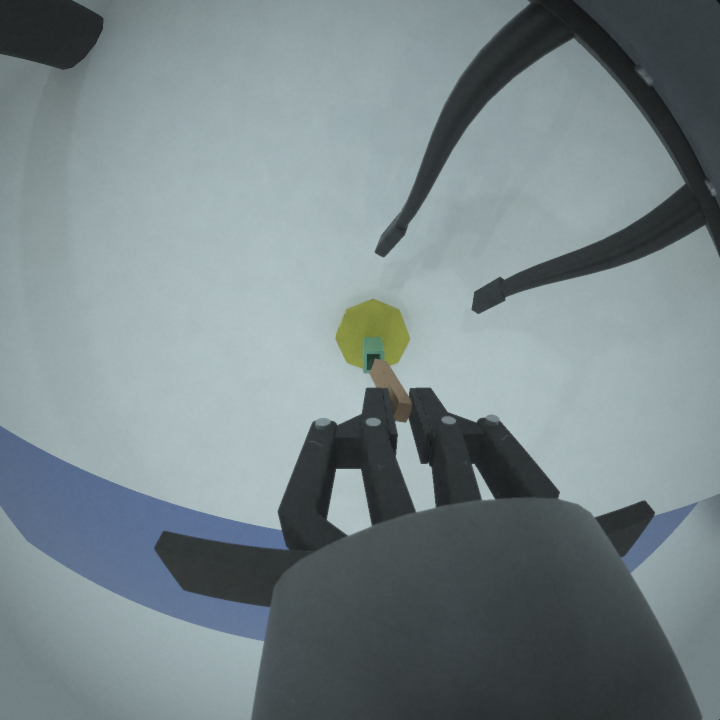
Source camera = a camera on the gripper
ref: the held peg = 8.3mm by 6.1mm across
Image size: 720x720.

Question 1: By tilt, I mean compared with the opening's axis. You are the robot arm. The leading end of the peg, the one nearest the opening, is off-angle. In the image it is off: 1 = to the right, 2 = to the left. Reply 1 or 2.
2
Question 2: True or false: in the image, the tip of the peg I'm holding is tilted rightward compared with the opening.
False
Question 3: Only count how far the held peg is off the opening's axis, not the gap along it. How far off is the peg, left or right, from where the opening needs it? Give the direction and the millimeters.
1.8 mm right
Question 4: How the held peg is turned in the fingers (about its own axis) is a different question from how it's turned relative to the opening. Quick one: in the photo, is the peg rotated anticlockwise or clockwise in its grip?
It's rotated clockwise in its grip.
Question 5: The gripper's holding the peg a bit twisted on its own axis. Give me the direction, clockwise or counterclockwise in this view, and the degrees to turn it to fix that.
Counterclockwise, 18°
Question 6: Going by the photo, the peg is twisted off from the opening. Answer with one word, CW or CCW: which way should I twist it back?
CCW
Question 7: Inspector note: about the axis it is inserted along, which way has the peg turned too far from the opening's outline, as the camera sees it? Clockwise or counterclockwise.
clockwise
